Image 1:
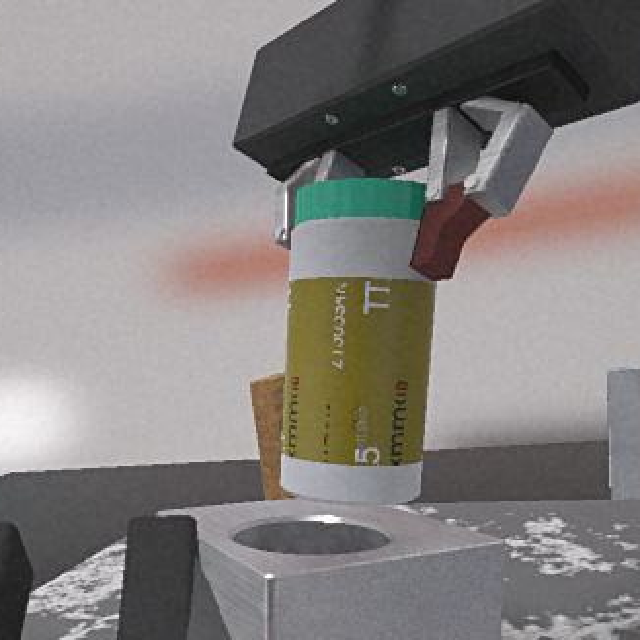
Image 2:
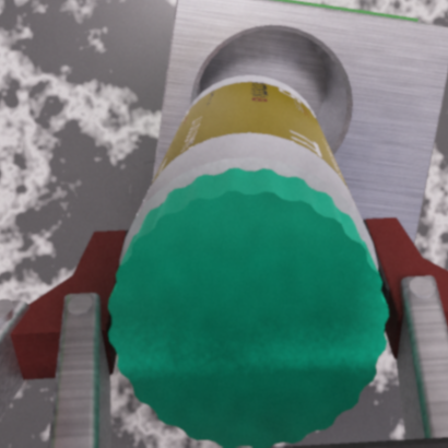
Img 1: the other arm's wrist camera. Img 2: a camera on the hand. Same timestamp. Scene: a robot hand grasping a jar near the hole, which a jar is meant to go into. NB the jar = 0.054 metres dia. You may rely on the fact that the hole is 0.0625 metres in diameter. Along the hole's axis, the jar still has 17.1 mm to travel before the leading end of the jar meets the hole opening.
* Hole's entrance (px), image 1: (310, 533)
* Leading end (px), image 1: (349, 491)
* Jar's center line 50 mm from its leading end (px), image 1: (356, 362)
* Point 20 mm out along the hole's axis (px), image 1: (311, 483)
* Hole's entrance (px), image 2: (272, 106)
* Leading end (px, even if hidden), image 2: (249, 144)
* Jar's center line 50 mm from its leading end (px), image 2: (249, 195)
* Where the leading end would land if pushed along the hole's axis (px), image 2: (247, 132)
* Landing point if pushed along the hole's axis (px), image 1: (348, 534)
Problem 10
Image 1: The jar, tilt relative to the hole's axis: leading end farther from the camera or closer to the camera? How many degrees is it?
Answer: Farther, 2°
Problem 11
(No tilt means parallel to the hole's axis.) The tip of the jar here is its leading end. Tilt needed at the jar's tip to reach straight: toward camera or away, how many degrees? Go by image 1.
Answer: Toward, 2°
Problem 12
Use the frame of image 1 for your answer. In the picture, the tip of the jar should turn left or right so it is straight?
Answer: right
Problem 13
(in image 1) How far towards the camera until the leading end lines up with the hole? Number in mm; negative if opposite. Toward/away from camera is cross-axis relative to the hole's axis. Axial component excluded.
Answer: -0.4
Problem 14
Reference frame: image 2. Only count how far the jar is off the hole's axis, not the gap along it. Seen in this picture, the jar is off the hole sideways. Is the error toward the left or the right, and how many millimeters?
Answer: Toward the left, 9.9 mm
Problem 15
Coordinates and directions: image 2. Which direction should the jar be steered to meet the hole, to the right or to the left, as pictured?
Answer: It should be steered to the right.
